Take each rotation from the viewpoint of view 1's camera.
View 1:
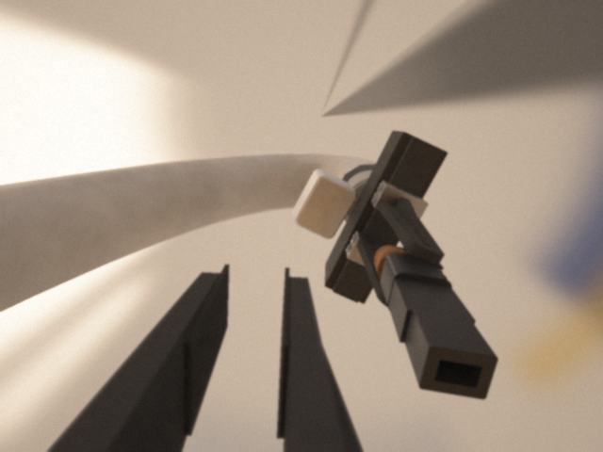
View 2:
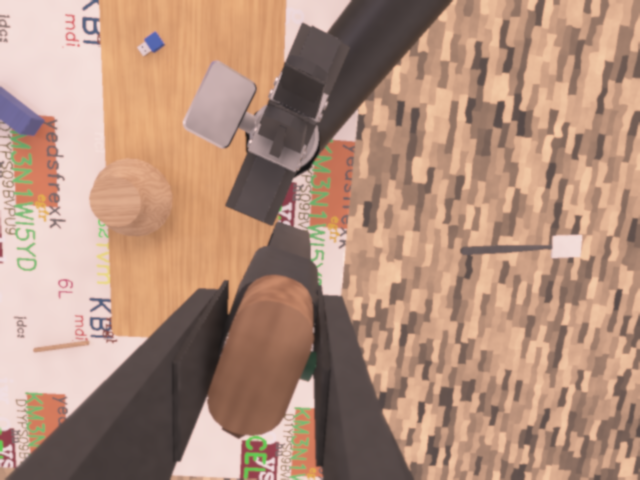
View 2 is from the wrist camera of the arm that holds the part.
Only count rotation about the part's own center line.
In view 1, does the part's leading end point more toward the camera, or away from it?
Toward

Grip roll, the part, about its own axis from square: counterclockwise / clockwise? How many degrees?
Counterclockwise, 17°
